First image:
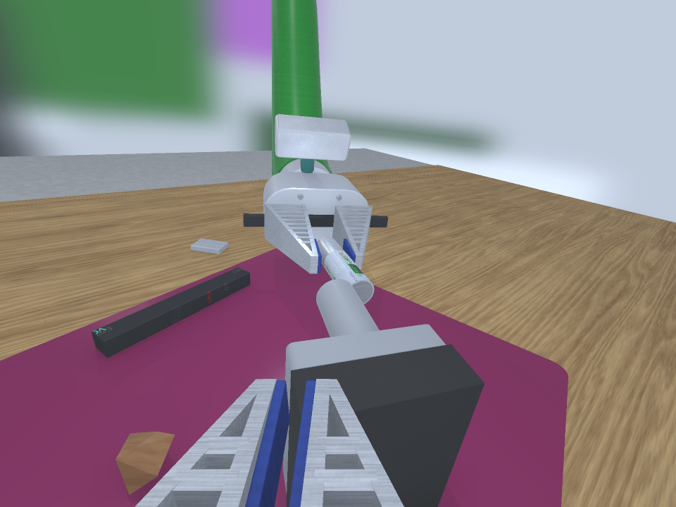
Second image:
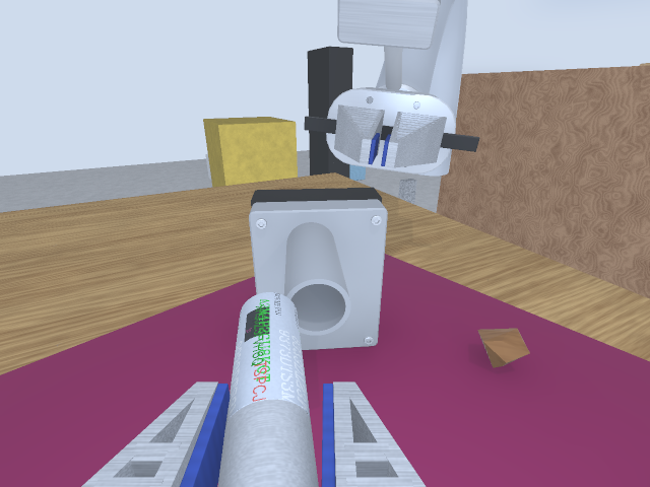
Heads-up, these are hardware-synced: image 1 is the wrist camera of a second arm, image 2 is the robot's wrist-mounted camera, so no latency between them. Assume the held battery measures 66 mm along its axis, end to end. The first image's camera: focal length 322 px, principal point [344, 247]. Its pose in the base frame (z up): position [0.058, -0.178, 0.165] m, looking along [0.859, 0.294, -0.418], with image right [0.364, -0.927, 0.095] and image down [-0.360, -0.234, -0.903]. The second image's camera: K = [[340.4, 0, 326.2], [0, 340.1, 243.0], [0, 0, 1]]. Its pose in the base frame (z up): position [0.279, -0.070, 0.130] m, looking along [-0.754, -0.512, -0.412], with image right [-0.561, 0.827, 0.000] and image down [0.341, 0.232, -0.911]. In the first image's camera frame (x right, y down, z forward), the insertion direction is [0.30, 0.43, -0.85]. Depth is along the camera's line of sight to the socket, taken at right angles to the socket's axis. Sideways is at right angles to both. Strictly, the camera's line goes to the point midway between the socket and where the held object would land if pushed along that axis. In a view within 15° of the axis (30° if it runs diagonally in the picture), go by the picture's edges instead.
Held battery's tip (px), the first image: [360, 293]
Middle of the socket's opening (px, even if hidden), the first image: [335, 296]
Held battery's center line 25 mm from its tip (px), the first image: [344, 273]
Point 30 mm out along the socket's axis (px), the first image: [322, 270]
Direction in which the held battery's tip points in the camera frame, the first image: [0.37, 0.42, -0.83]
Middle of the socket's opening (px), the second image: [317, 308]
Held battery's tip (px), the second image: [268, 315]
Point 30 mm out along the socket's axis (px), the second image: [324, 378]
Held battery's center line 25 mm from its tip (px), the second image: [268, 374]
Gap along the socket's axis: 1.4 mm
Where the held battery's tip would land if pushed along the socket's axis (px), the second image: [269, 312]
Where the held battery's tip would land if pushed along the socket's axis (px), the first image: [361, 294]
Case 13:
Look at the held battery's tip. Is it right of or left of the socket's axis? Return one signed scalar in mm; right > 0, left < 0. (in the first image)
+13.3
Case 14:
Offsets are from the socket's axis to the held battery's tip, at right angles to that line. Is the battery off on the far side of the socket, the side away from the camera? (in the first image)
Yes
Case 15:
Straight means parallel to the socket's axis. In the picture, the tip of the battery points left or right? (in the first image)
right
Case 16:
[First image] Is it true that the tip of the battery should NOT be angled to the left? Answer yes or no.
no
